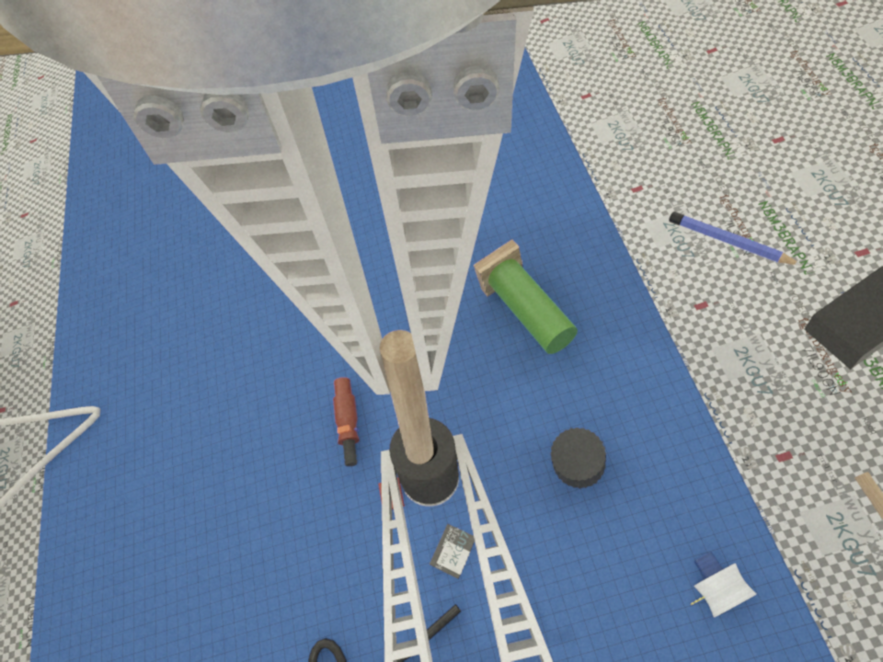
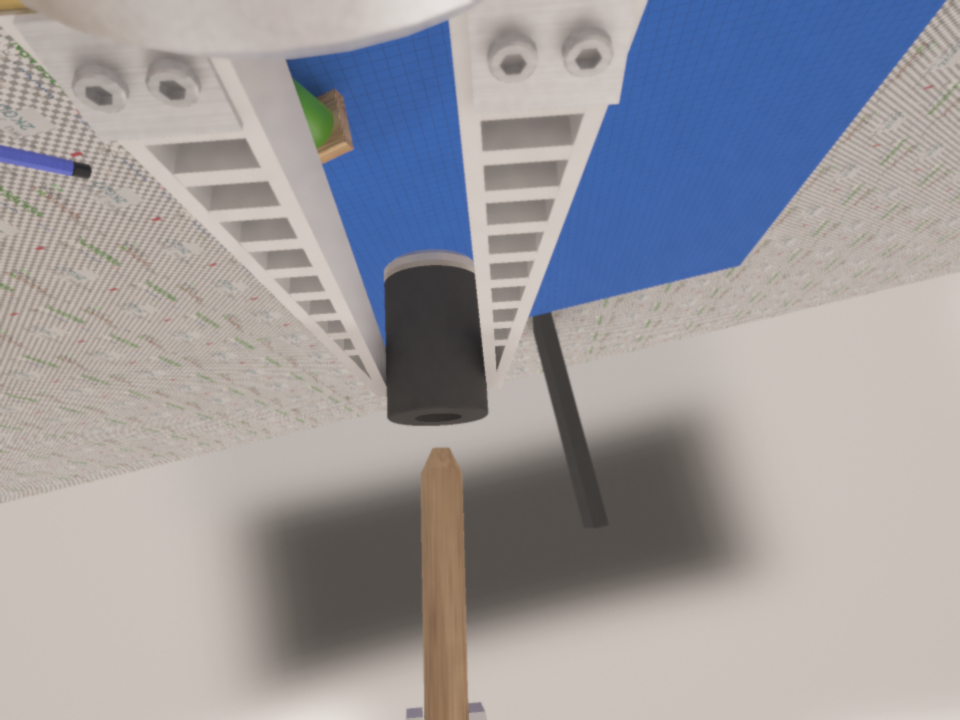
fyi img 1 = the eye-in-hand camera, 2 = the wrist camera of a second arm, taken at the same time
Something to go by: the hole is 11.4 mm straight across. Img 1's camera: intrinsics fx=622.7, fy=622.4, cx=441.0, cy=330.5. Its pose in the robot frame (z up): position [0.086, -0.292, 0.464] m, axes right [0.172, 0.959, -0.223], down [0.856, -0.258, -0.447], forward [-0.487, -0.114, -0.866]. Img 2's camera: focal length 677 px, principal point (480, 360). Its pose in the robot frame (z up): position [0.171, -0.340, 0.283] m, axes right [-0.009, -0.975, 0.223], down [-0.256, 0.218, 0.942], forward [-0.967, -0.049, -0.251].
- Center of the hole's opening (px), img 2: (438, 417)
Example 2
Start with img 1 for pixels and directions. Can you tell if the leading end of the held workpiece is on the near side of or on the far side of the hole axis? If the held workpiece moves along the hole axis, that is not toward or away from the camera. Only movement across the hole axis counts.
Near side
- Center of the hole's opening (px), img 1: (422, 448)
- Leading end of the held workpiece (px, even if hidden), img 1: (420, 456)
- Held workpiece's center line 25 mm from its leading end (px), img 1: (415, 427)
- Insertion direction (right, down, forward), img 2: [-0.06, -0.97, 0.26]
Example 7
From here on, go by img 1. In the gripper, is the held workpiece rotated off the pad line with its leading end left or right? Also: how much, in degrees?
1.1 deg left
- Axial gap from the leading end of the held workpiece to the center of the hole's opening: 8.0 mm
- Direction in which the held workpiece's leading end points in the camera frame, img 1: [0.04, 0.53, 0.85]
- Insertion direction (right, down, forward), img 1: [0.06, 0.48, 0.87]
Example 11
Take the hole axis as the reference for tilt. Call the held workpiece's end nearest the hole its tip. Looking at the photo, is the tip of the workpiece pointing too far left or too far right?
It's pointing too far left.
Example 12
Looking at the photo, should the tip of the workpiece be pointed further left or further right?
It should be pointed further right.
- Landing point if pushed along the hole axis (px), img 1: (422, 463)
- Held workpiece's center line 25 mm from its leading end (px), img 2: (443, 563)
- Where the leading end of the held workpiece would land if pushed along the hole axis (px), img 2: (439, 413)
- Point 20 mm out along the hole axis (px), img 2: (441, 503)
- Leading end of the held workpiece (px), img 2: (440, 448)
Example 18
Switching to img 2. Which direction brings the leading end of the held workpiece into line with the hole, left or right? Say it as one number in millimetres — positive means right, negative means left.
-0.3
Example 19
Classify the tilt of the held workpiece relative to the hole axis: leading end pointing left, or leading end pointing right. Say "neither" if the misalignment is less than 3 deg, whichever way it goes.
neither
